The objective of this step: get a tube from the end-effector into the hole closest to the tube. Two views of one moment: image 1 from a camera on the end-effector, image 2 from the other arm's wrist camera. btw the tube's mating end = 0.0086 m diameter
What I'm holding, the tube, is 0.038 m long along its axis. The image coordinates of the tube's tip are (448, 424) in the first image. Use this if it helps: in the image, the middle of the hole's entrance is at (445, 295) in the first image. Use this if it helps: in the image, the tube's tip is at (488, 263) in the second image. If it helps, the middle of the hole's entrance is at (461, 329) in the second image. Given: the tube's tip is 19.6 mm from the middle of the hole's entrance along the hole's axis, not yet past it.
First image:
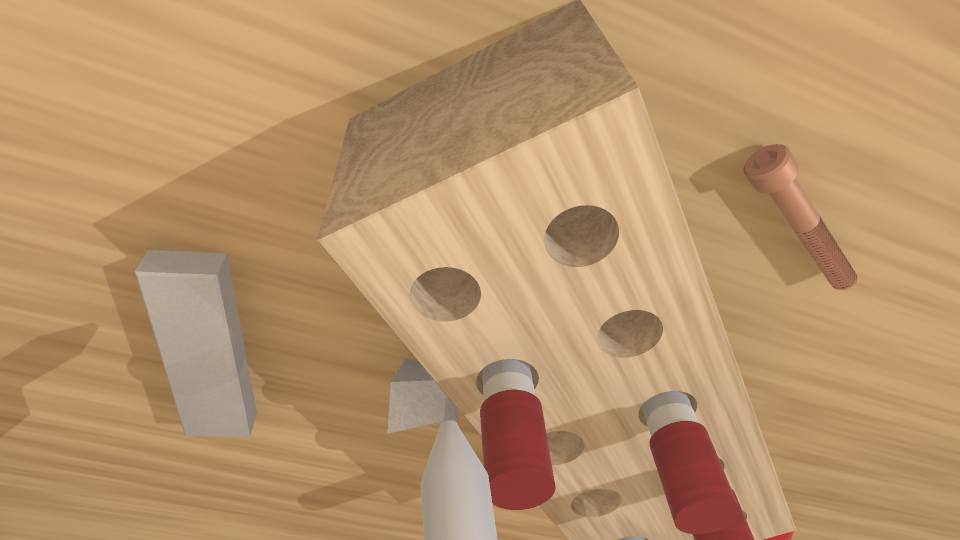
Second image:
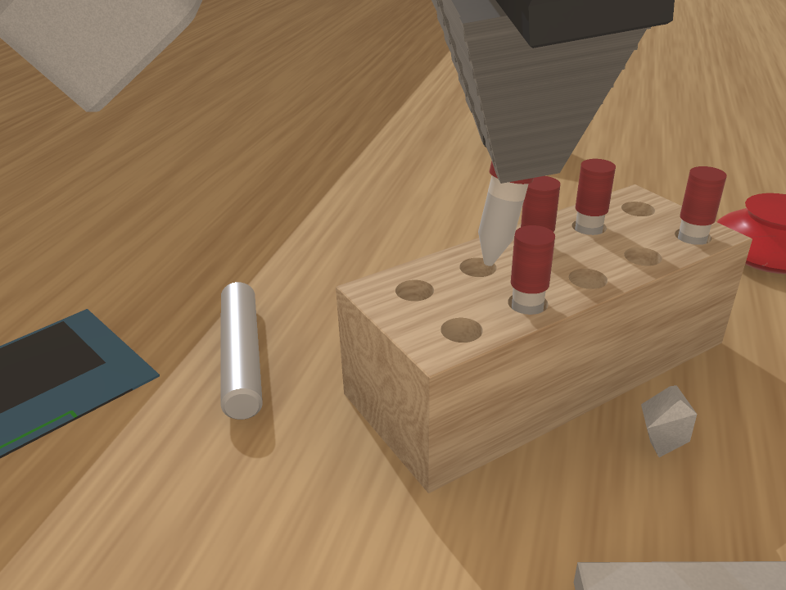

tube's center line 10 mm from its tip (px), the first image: (456, 498)
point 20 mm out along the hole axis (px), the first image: (447, 397)
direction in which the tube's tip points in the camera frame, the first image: [-0.13, -0.75, 0.65]
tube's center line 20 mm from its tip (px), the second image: (508, 187)
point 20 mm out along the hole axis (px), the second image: (464, 263)
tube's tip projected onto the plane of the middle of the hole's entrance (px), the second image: (484, 328)
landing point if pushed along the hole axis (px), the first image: (446, 323)
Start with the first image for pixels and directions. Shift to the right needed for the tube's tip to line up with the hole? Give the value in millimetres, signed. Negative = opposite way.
-0.1
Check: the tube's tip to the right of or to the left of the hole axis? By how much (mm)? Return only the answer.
right, 0.1 mm
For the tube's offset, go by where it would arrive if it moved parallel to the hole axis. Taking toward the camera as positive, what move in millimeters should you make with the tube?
5.9 mm
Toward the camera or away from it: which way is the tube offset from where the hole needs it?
Away
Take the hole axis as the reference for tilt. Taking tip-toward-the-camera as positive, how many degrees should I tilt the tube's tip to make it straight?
-11.2 degrees
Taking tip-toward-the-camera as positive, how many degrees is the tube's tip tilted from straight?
11.2 degrees
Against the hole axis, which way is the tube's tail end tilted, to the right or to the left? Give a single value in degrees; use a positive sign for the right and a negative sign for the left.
4.7
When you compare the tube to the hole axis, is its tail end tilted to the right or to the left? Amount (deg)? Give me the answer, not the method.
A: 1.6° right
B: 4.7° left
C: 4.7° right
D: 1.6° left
C
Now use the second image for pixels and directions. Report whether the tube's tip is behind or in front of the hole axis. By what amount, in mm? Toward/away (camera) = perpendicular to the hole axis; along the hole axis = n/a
behind, 1.2 mm
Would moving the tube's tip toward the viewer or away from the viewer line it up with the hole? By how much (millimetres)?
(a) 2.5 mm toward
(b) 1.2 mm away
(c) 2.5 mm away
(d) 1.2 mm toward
d
